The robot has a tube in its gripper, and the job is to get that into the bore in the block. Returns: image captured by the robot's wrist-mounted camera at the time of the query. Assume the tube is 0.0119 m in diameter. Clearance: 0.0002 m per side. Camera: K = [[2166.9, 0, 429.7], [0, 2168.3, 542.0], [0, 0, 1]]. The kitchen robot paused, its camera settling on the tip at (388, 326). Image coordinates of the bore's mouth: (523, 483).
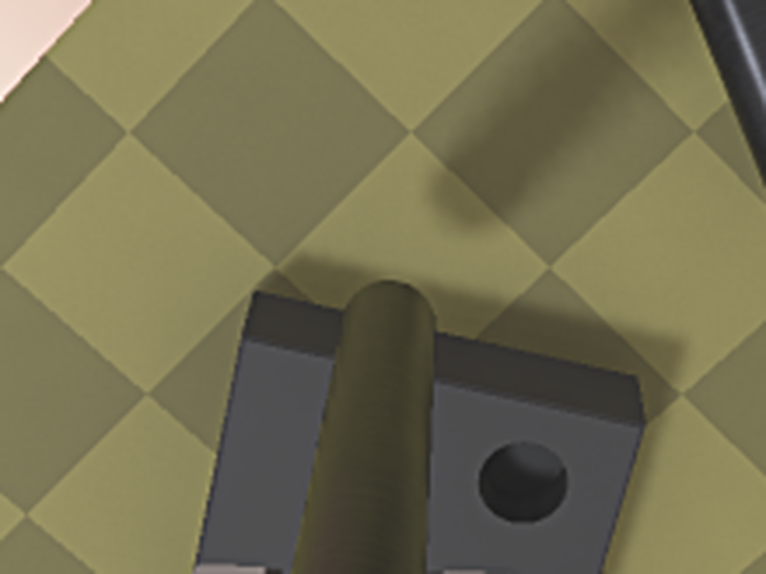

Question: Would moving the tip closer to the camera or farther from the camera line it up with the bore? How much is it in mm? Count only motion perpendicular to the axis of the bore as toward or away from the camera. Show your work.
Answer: Tip at (388, 326), bore at (523, 483)
Gap along the axis ≈ 9.6 mm
Pushed straight in, it lands at (391, 300)
Its miss has a component of 180.1 px closer to the camera
Scale that way ≈ 6.95 px/mm
Offset = 180.1 / 6.95 = 25.9 mm
So: Farther, 25.9 mm
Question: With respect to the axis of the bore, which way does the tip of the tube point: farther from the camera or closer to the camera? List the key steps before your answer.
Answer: Tip at (388, 326)
50 mm back along its center line: (374, 444)
If it were straight, that would be at (371, 491)
The difference has a component of 46.0 px closer to the camera
At about 8.62 px/mm, that's 46.0 / 8.62 = 5.3 mm
Its rear end leans asin(5.3 / 50) = 6° that way, so its tip points farther from the camera
So: Farther
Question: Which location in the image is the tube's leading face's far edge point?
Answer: (388, 371)
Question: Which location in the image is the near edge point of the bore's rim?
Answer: (524, 441)
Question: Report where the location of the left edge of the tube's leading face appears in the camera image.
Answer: (342, 325)
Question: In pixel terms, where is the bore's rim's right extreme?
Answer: (568, 484)
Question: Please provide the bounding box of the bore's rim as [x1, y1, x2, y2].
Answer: [478, 442, 567, 523]
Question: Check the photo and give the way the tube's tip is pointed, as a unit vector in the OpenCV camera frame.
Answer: [0.01, -0.34, 0.94]
